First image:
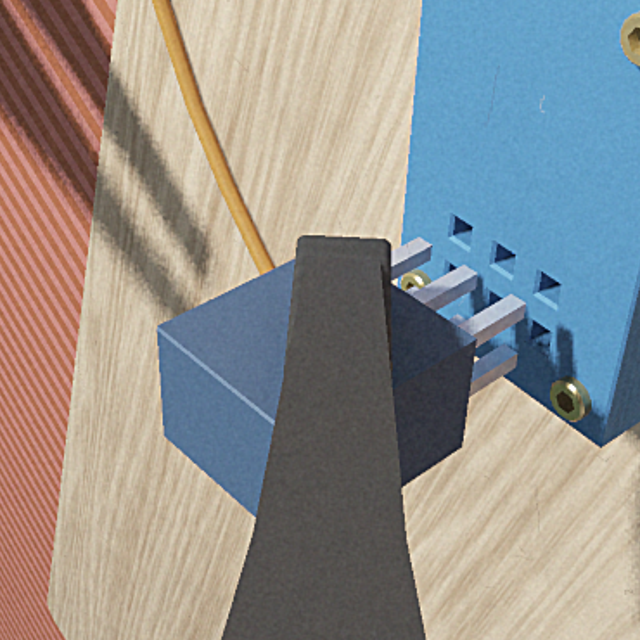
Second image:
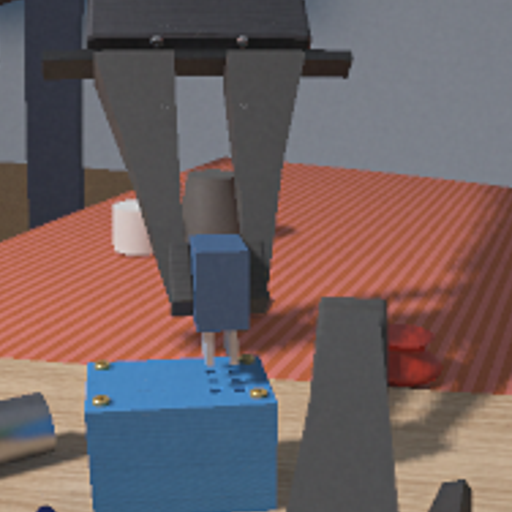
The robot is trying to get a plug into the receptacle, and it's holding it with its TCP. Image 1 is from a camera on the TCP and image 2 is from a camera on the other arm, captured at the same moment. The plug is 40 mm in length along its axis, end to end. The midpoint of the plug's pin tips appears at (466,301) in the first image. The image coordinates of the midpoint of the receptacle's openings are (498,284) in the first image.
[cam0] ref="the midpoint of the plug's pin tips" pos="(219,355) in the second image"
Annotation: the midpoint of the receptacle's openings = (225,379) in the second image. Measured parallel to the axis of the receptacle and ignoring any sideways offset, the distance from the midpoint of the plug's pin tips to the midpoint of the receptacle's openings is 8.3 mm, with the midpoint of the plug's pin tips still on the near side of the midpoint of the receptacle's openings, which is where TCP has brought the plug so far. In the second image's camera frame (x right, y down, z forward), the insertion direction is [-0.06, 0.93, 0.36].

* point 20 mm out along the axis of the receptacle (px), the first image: (389,342)
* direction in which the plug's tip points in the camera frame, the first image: [0.73, -0.38, 0.57]
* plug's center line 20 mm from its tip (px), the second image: (218,299)
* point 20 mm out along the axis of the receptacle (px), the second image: (225,325)
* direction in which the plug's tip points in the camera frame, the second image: [-0.04, 0.94, 0.33]
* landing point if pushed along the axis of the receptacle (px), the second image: (219,377)
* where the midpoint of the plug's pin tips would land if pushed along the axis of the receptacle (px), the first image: (510,278)

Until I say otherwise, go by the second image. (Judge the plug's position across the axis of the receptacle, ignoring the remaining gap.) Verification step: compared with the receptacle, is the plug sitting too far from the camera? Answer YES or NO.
YES

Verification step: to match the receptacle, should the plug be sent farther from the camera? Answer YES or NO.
NO

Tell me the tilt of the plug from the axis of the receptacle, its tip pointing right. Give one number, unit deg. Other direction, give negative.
1

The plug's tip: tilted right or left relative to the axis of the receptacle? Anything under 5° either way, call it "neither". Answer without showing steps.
neither

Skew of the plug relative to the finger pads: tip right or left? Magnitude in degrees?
0°

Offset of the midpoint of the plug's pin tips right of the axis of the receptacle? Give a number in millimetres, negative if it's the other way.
-2

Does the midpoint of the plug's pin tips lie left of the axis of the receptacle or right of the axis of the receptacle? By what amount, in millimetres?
left, 2 mm

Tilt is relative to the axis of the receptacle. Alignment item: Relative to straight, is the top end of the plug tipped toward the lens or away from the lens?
The top end is tipped 2° away from the lens.

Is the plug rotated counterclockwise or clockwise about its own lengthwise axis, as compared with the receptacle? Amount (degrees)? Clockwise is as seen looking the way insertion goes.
counterclockwise, 1°
